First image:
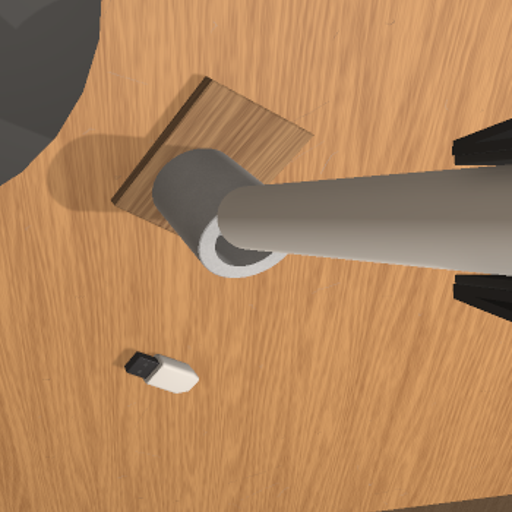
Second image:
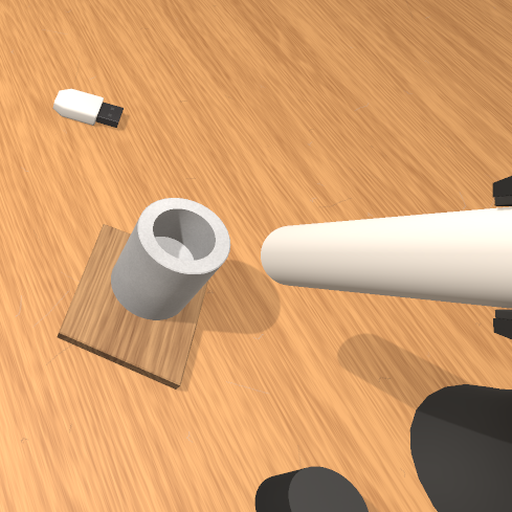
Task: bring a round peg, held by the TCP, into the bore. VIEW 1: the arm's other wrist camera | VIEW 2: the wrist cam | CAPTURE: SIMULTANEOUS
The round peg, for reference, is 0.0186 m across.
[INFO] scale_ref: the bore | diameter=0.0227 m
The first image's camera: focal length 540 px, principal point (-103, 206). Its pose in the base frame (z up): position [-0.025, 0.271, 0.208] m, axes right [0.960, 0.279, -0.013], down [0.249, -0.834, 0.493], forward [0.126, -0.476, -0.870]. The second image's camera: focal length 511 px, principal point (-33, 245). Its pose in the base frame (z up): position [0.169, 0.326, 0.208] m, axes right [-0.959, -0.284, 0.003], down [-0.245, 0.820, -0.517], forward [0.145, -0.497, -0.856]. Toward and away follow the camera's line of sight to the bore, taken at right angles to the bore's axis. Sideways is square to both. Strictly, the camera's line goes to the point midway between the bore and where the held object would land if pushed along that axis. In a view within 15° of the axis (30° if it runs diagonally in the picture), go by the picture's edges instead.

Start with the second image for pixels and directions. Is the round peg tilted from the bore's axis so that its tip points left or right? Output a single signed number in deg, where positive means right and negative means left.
-21

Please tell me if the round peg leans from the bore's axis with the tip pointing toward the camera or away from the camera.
away

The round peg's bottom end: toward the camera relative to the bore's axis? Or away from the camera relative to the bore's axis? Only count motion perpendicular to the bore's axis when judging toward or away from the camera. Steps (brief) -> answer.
The second image: tip at (290, 255), bore at (184, 233)
The first image: tip at (248, 217), bore at (249, 239)
Let g be the gap along the axis, d the offset away from the second image's camera, and s the offset to the right in the second image
s ≈ 29.9 mm
In the second image it looks 10.3 mm out along the axis: 0.63 g + 0.77 d - 0.09 s = 10.3
In the first image it looks -4.2 mm across the axis (down is positive): 1.0 d - 0.08 s = -4.2
Solving: g = 22.8 mm, d = -1.8 mm
=> toward

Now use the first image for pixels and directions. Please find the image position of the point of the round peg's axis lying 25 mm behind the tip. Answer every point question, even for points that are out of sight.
(314, 218)

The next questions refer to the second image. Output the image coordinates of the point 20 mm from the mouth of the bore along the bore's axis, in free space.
(205, 201)

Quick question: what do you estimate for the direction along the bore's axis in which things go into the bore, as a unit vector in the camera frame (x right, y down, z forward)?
[0.00, 0.52, 0.86]

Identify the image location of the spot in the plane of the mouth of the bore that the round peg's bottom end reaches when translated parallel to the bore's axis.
(254, 288)

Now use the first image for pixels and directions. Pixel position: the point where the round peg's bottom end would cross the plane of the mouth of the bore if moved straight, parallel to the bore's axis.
(210, 182)

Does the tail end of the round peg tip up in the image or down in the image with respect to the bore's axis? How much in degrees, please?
23 degrees up
